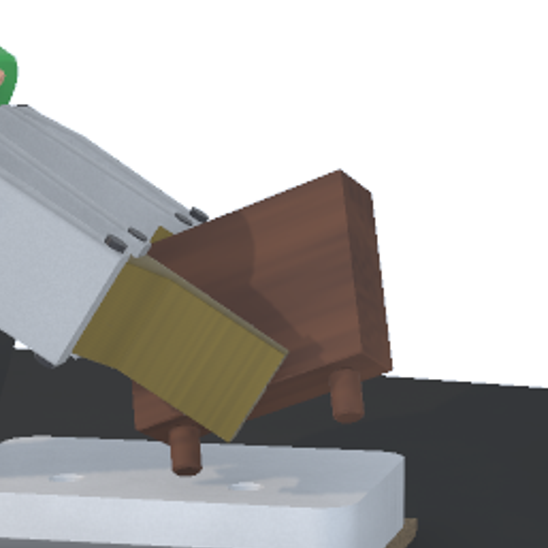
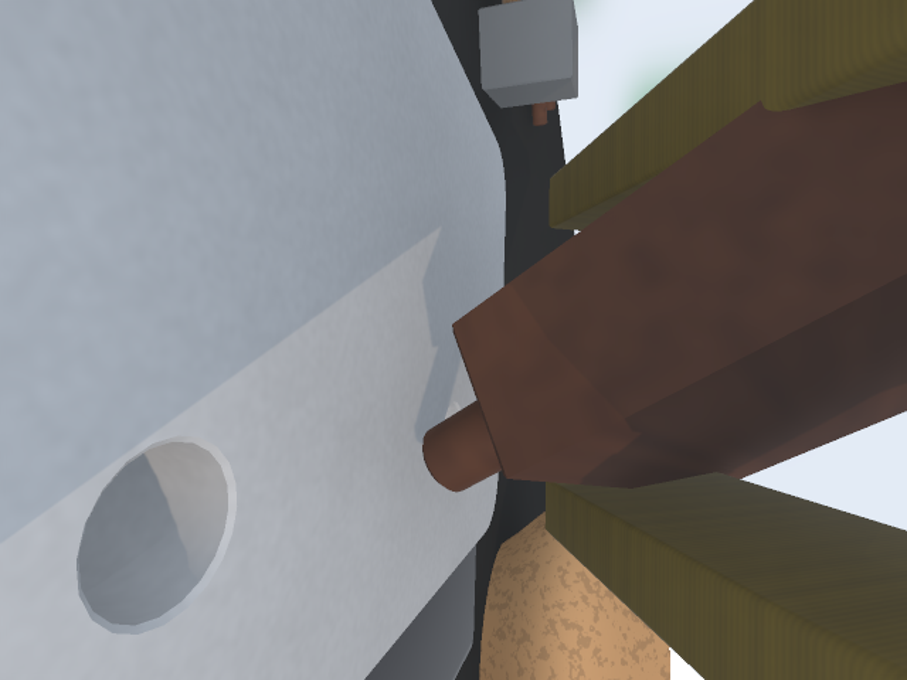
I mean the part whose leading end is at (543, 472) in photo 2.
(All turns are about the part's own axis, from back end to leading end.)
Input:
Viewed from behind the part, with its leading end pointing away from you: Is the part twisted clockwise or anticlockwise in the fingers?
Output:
Clockwise

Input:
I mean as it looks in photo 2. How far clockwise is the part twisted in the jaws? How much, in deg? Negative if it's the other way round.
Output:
15.4

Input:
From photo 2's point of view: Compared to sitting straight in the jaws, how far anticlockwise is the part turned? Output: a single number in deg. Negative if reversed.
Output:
-15.4

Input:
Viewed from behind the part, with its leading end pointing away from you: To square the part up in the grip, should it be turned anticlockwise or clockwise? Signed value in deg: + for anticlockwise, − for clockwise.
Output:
15.4
